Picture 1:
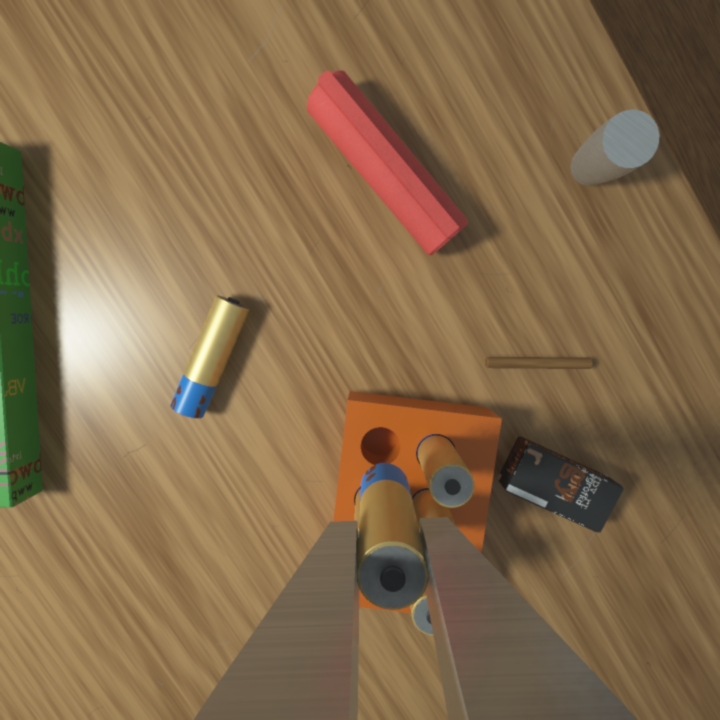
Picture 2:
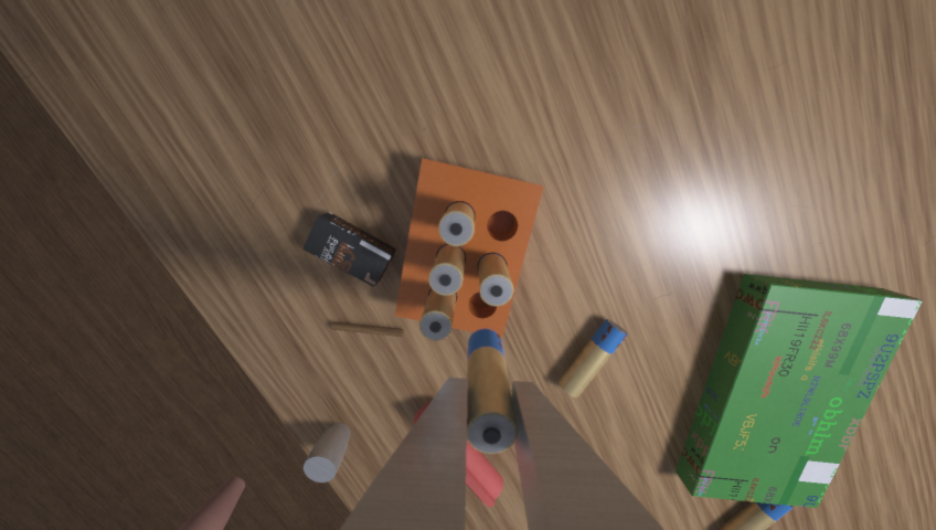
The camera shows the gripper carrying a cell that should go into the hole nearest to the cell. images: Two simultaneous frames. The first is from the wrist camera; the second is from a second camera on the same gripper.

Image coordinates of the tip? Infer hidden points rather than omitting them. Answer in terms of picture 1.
[384, 485]
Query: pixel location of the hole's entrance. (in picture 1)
[380, 446]
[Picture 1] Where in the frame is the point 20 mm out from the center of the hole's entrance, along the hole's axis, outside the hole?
[382, 462]
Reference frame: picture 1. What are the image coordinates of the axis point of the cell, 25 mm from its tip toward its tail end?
[387, 521]
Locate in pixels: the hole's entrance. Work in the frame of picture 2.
[482, 305]
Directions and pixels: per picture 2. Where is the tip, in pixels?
[484, 343]
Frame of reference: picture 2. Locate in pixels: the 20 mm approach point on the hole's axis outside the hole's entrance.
[483, 321]
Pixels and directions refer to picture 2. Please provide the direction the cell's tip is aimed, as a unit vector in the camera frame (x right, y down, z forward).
[0.01, -0.28, 0.96]
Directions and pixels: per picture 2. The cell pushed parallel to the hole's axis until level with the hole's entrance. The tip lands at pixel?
[482, 304]
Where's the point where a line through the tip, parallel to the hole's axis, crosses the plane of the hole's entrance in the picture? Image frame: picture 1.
[380, 446]
